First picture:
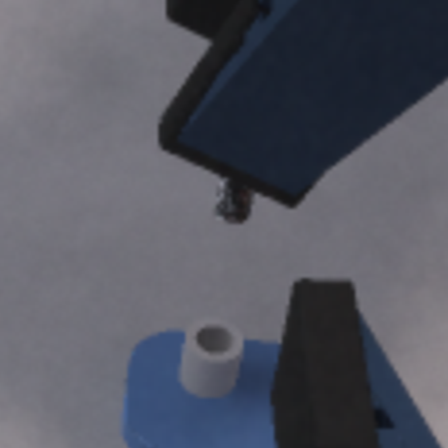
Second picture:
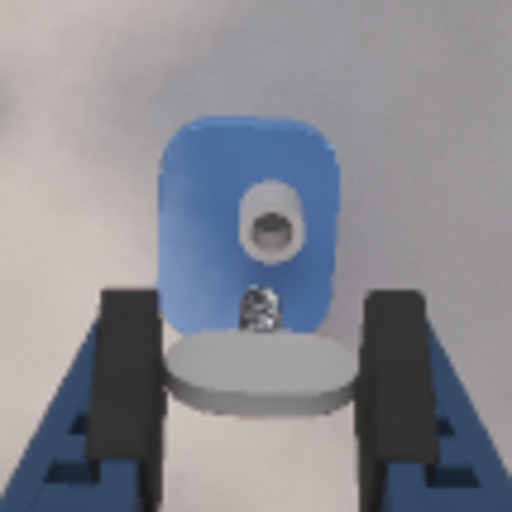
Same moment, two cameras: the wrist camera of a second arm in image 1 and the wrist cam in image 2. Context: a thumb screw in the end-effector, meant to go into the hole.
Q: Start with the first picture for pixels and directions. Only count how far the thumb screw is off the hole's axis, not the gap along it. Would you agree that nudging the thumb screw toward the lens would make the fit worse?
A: Yes

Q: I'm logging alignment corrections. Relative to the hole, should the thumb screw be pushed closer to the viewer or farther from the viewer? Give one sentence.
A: It should be pushed farther from the viewer.

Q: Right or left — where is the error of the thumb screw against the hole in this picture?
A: Left

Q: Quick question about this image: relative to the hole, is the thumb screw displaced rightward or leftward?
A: It's displaced leftward.

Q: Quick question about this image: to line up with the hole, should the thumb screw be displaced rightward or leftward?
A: It should be displaced rightward.
